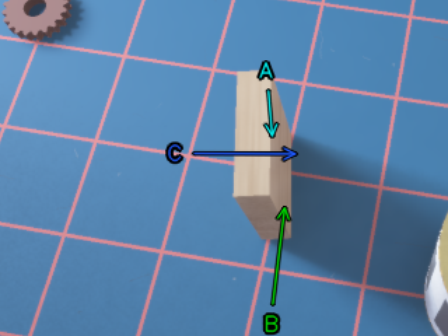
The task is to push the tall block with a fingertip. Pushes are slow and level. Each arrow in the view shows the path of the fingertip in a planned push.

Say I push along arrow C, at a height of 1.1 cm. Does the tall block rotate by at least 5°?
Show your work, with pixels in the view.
The push goes from [194, 153] to [295, 153].
In the view, it goes mostly right.
The center of mass is at [266, 160]. Projected to the push's height, it's at [274, 179].
The push's line passes above the center of mass.
Pushing right, above the center of mass, turns it clockwise.
Answer: Yes
